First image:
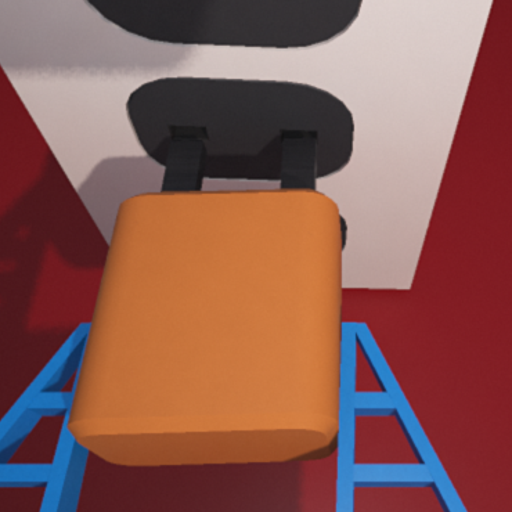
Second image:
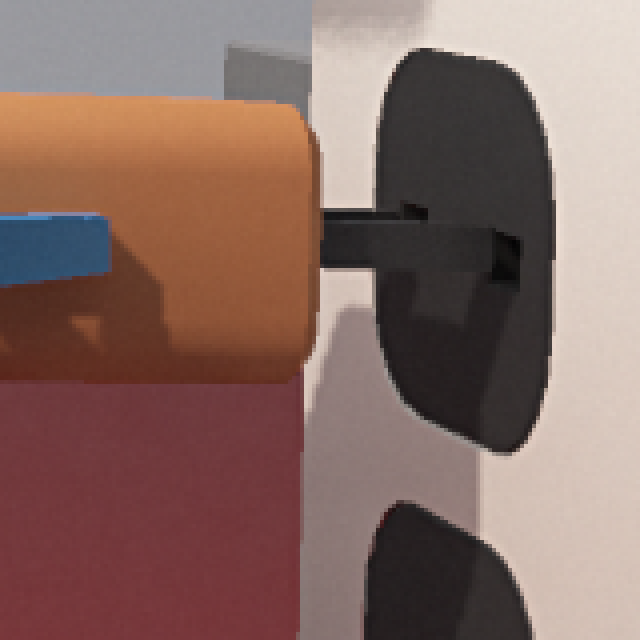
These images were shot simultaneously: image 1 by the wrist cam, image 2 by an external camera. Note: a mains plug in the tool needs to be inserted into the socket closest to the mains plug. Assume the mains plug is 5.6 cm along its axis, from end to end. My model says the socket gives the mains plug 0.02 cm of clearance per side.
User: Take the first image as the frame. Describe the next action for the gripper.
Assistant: Roll the mains plug 4 degrees clockwise, as seen from its tail end. Shift the mains plug 0.9 mm farther from the camera. Then slide it straight in.
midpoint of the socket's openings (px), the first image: [244, 135]
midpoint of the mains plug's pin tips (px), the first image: [245, 143]
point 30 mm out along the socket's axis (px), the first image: [224, 275]
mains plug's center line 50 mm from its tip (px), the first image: [216, 406]
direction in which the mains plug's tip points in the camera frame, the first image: [-0.03, -0.80, 0.60]
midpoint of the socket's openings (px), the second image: [456, 246]
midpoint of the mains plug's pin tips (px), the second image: [434, 239]
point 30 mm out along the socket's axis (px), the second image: [140, 250]
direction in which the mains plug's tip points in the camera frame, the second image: [0.98, 0.03, 0.20]
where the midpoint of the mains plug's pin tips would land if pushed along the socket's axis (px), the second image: [459, 238]
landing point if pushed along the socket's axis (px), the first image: [246, 133]

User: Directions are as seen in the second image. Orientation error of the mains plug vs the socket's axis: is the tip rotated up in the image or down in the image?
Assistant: down

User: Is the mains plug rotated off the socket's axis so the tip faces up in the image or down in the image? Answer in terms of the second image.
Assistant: down
